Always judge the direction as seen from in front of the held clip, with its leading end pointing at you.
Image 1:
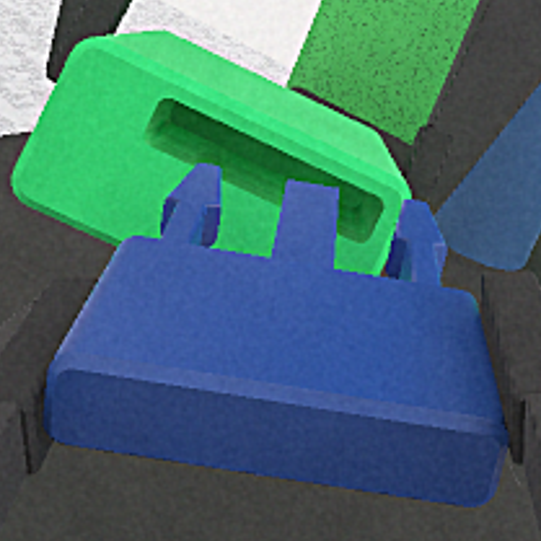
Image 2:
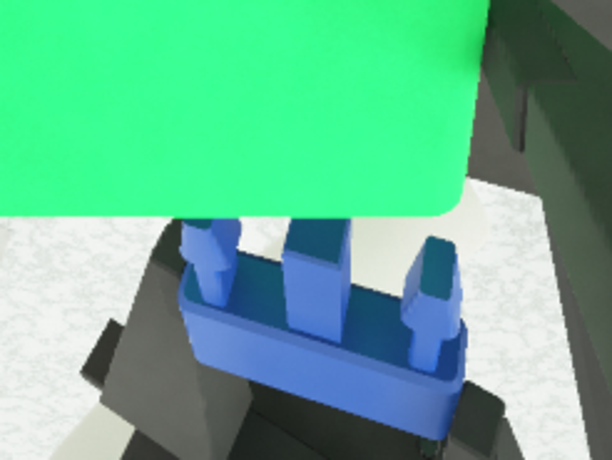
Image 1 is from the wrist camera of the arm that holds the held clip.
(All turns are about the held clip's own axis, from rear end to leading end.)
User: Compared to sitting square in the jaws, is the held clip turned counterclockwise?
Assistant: yes
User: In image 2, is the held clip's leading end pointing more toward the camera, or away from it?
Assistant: toward
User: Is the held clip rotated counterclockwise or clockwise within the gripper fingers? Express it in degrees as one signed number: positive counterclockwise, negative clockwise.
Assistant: 12
